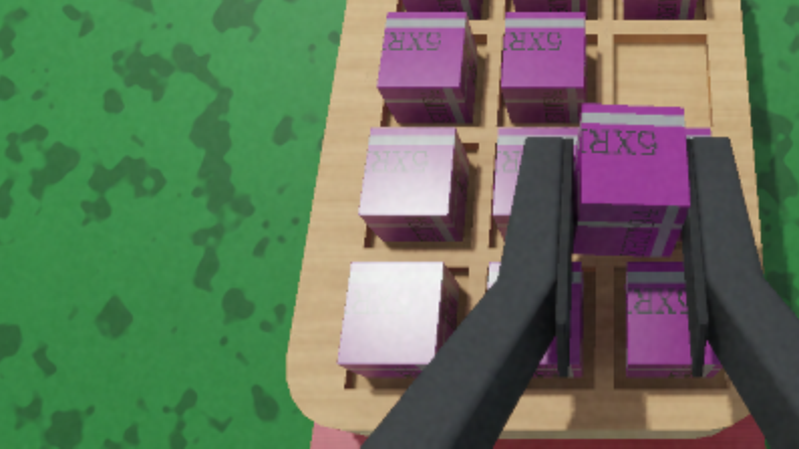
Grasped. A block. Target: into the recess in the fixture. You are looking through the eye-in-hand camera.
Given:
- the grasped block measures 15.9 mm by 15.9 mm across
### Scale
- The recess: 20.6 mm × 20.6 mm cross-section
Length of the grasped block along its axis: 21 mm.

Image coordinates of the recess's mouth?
(661, 79)

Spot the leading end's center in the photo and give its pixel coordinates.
(620, 208)

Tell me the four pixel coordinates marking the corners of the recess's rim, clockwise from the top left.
(612, 34), (707, 34), (713, 126), (612, 126)

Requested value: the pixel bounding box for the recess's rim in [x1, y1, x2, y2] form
[612, 34, 713, 126]

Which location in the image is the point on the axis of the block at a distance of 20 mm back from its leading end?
(634, 154)

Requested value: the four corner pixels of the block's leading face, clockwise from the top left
(574, 161), (665, 164), (670, 257), (572, 254)

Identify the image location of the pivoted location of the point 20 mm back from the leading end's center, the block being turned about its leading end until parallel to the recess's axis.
(622, 173)

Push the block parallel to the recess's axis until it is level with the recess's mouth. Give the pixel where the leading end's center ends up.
(619, 243)

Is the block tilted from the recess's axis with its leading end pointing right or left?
left

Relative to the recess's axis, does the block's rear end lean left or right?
right

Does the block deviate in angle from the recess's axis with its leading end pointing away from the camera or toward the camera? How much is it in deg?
toward, 9 degrees

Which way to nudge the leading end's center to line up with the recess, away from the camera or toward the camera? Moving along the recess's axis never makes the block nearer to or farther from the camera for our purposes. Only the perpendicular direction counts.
away

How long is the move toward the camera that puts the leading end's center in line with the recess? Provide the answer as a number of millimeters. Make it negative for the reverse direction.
-34.2

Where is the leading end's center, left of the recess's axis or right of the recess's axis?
left
